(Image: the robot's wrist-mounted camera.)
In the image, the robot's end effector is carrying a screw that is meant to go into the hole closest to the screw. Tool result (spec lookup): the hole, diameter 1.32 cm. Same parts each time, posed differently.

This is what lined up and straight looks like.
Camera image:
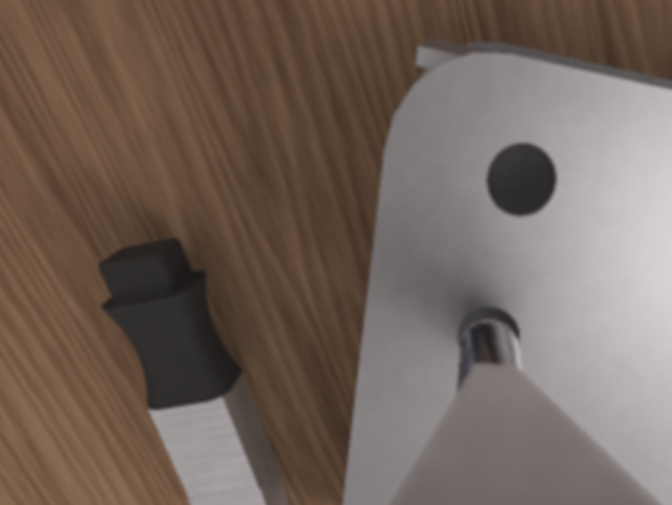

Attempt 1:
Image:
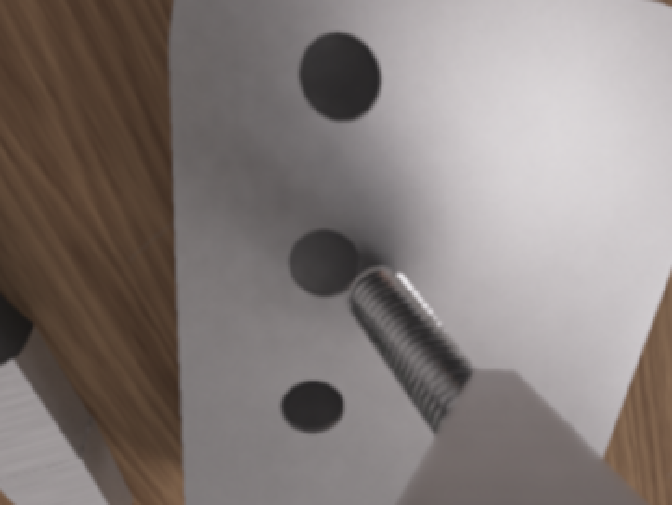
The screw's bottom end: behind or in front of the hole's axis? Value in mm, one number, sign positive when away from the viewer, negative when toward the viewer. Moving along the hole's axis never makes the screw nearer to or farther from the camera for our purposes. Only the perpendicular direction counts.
+5.7
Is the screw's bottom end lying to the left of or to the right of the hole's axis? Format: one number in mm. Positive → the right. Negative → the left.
+7.9

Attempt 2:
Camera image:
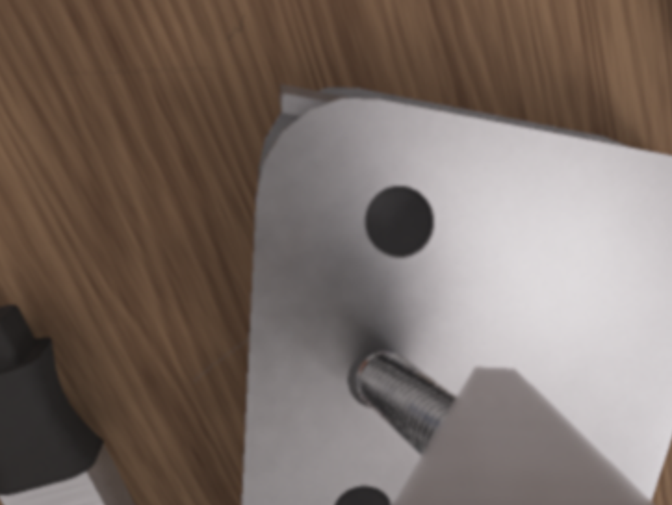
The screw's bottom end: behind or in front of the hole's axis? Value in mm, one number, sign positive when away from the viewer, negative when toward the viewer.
-1.4
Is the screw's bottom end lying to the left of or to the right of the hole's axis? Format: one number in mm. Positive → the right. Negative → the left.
+0.7

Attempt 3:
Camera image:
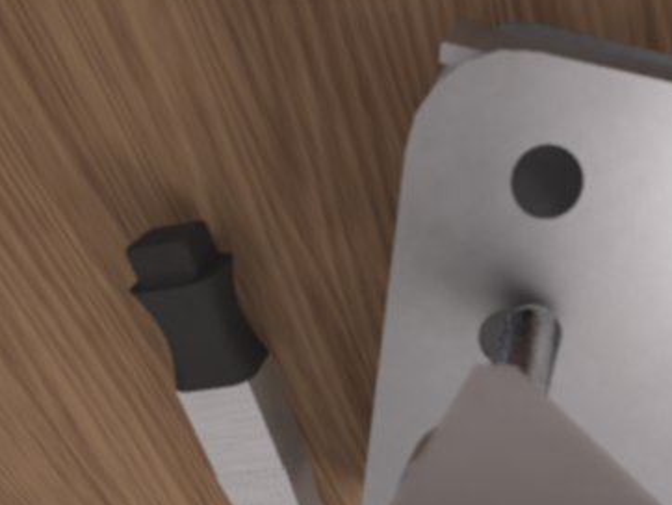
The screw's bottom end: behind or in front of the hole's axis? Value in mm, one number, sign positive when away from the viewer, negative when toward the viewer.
-2.9
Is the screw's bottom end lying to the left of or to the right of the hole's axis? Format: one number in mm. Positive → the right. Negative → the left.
+4.7

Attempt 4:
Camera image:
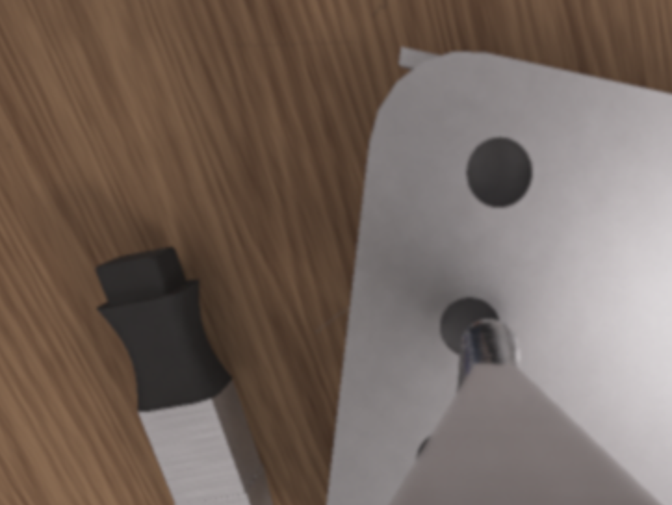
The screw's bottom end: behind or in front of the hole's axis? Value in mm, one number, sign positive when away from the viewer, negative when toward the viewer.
+0.9
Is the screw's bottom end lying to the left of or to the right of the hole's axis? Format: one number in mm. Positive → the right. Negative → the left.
+3.9

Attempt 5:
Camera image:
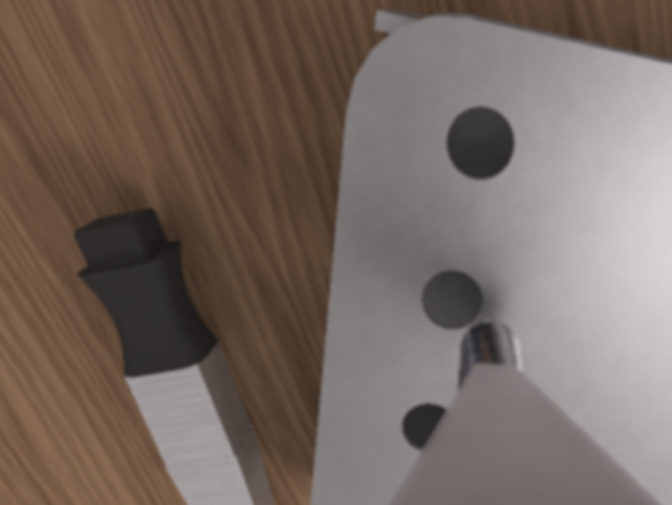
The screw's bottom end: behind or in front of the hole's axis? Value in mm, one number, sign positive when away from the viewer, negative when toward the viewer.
+4.9
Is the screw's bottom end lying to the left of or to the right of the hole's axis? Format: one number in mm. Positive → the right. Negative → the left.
+8.0

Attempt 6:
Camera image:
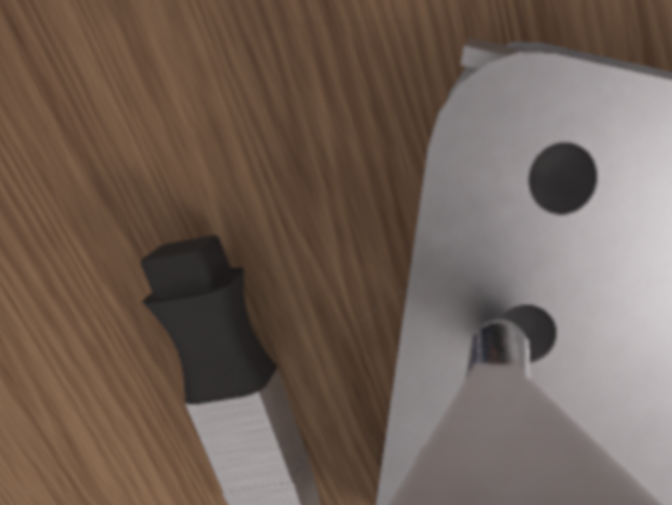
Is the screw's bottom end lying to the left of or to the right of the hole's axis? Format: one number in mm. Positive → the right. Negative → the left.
-5.6

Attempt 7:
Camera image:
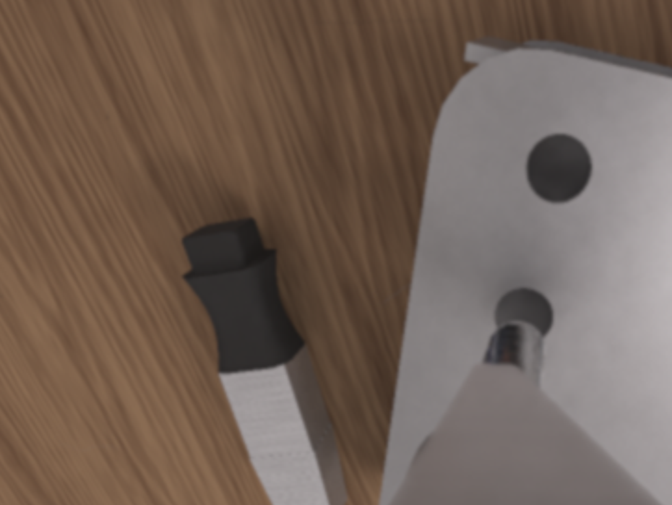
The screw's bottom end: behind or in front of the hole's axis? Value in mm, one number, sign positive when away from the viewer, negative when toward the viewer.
+0.3
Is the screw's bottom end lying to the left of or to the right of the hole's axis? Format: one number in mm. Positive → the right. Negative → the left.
0.0
